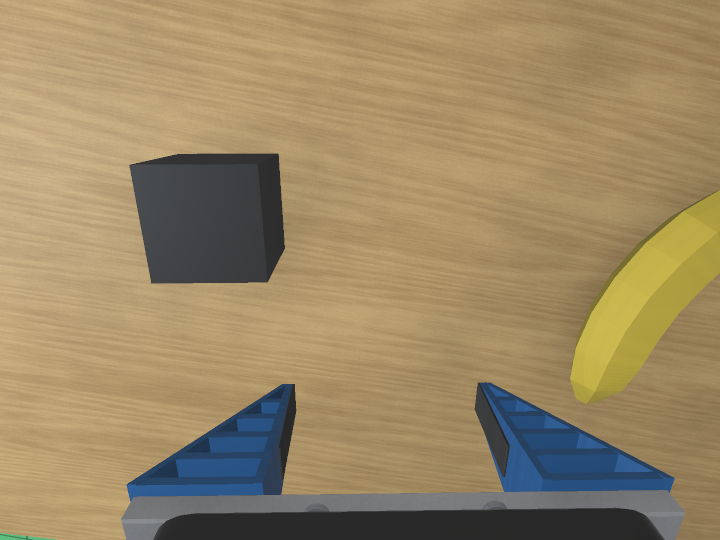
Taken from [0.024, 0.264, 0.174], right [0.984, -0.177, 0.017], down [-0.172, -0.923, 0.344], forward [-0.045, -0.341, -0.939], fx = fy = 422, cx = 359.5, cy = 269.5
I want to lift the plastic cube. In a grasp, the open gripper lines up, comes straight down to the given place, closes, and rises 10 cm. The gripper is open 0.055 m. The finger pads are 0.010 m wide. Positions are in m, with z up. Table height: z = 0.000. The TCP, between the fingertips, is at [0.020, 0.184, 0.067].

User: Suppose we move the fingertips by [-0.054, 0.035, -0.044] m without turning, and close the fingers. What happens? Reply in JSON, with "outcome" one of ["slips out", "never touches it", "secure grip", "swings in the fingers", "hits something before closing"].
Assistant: {"outcome": "secure grip"}
